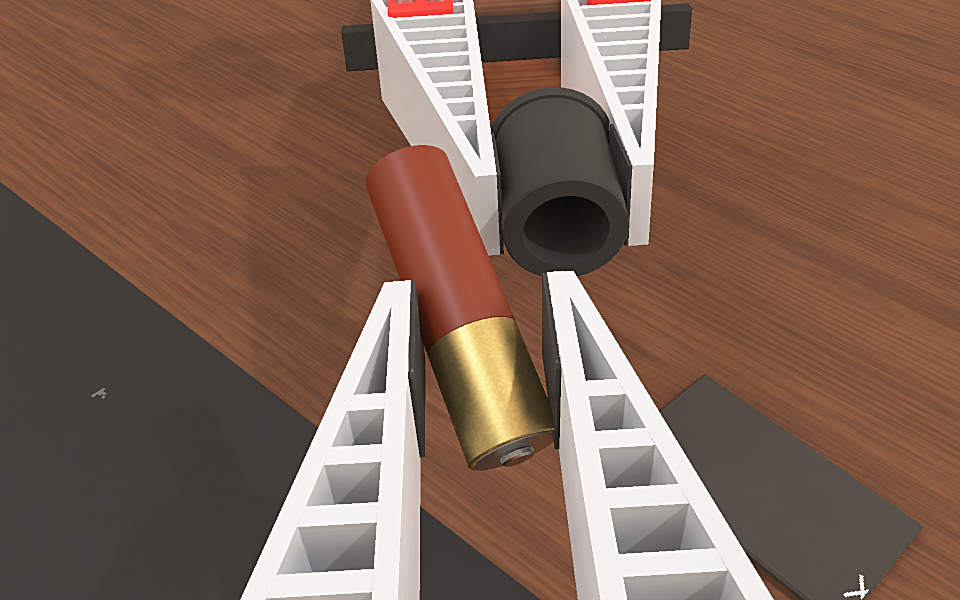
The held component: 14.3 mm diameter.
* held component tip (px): (406, 170)
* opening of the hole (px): (566, 231)
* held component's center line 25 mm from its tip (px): (457, 301)
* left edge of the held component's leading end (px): (365, 184)
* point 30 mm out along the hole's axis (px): (587, 347)
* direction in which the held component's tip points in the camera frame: [-0.35, -0.86, 0.37]
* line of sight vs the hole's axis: 38 deg
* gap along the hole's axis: 5.2 mm
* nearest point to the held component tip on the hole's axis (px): (569, 249)
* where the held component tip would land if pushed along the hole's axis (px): (407, 153)
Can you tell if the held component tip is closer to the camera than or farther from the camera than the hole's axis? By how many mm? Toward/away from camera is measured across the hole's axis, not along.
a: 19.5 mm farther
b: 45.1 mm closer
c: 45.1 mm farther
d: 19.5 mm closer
d
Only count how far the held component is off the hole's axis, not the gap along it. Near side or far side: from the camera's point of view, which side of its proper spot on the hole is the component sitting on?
Near side
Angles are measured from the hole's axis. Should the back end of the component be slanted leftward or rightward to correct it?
It should be slanted leftward.
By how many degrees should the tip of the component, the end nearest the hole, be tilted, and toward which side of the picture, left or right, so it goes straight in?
16° to the right
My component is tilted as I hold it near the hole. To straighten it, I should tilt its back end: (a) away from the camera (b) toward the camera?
b
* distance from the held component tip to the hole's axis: 33.1 mm
